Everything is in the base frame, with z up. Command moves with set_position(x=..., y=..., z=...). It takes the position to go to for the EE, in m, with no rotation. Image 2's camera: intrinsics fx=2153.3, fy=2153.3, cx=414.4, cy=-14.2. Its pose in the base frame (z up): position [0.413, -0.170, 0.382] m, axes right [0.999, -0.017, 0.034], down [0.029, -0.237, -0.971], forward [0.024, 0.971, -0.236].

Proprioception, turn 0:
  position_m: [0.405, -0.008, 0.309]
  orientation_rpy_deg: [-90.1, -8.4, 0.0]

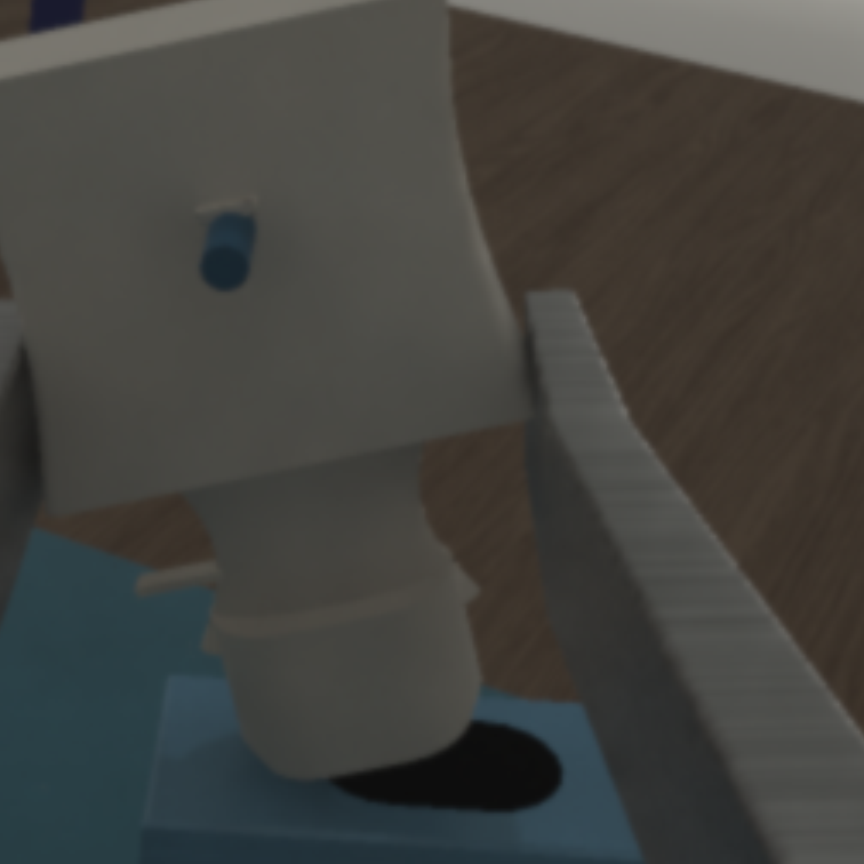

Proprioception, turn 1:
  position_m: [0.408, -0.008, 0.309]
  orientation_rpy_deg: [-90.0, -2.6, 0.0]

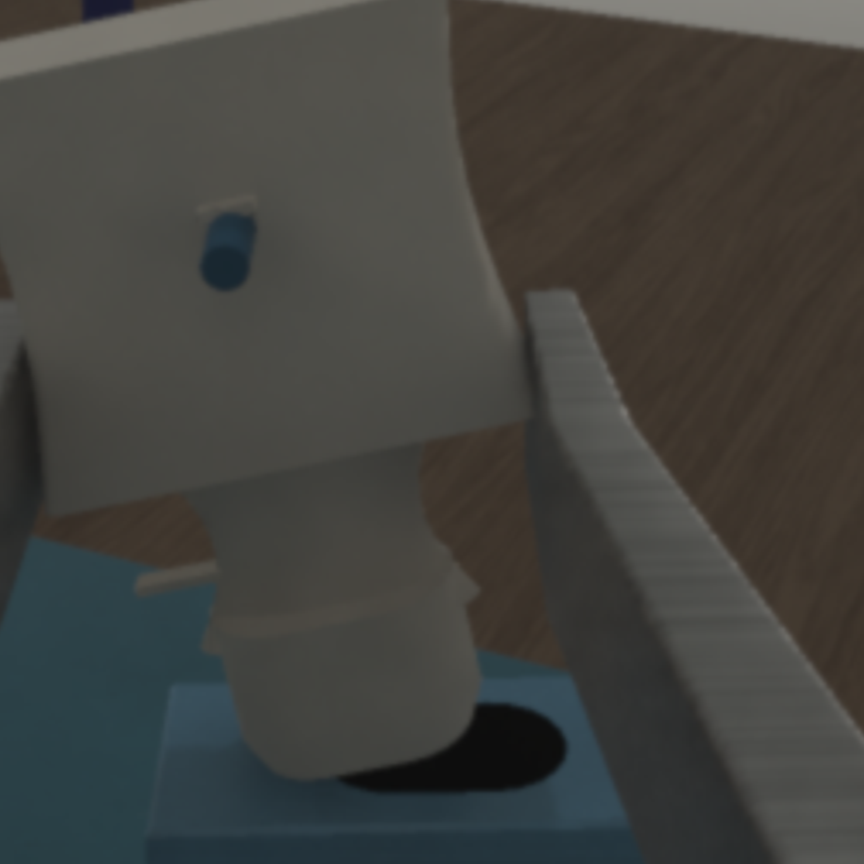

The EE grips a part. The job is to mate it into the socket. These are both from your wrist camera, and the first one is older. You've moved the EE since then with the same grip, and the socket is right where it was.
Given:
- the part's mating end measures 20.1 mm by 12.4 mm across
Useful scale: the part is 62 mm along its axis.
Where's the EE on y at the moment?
-0.008
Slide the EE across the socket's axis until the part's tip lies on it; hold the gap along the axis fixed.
set_position(x=0.414, y=-0.007, z=0.309)
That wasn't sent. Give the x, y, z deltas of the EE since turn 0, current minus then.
[0.003, 0.000, 0.000]
